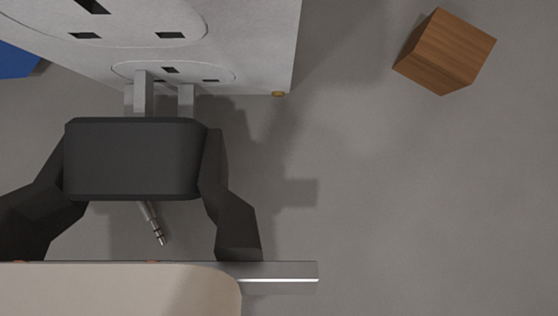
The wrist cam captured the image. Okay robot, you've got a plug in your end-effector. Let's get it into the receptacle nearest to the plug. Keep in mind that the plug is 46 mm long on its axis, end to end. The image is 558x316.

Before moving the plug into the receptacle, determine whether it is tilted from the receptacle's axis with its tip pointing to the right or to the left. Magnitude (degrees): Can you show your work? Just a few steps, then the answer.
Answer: Tip at (152, 78)
30 mm back along its center line: (150, 155)
If it were straight, that would be at (152, 155)
The difference has a component of 1.2 px to the left
At about 2.77 px/mm, that's 1.2 / 2.77 = 0.4 mm
Its tail end leans asin(0.4 / 30) = 1° that way, so its tip points to the right
Answer: Right, 1°
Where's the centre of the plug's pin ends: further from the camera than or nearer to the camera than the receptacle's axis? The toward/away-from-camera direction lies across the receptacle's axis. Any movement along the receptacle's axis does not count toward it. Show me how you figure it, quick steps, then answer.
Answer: Tip at (152, 78), receptacle at (176, 75)
Gap along the axis ≈ 0.6 mm
Pushed straight in, it lands at (152, 76)
Its miss has a component of 3.4 px further from the camera
Scale that way ≈ 0.6 px/mm
Offset = 3.4 / 0.6 = 5.7 mm
Answer: Further
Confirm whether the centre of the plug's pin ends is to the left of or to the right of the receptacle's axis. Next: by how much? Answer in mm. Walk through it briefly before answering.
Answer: Tip at (152, 78), receptacle at (176, 75)
Gap along the axis ≈ 0.6 mm
Pushed straight in, it lands at (152, 76)
Its miss has a component of 24.8 px to the left
Scale that way ≈ 2.76 px/mm
Offset = 24.8 / 2.76 = 9.0 mm
Answer: Left, 9.0 mm
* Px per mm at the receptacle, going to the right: 2.8
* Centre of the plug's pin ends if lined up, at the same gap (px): (176, 76)
